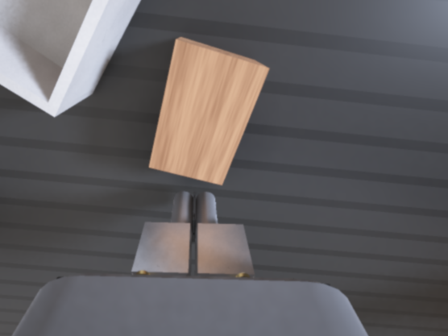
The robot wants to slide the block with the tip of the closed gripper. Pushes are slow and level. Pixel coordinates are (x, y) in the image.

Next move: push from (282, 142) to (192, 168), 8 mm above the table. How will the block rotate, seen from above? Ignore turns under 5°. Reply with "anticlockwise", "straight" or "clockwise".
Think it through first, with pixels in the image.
In the image, it goes mostly left.
The center of mass is at (202, 113). Projected to the push's height, it's at (201, 109).
The push's line passes below the center of mass.
Pushing left, below the center of mass, turns it clockwise.
Answer: clockwise
